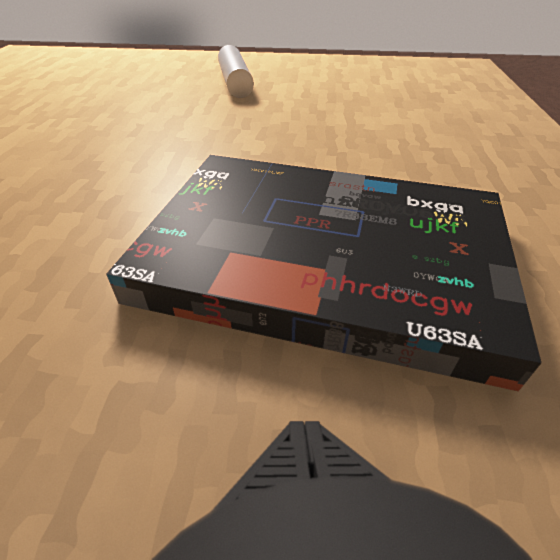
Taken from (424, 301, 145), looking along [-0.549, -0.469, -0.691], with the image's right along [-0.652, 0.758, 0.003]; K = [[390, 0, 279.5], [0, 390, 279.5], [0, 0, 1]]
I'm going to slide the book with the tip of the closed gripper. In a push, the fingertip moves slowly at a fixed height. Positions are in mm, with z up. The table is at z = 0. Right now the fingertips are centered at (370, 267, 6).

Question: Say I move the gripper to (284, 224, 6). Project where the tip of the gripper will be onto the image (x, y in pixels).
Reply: (340, 265)

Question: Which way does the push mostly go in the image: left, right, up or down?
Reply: up

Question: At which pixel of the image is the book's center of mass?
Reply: (325, 243)

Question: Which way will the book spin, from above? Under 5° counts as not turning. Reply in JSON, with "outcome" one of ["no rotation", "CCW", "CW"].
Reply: {"outcome": "CCW"}

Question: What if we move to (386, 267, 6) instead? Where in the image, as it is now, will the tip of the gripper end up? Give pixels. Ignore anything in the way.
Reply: (275, 470)

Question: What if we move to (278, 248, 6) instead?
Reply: (384, 280)

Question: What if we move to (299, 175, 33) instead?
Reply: (252, 202)

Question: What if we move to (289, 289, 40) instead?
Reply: (480, 281)
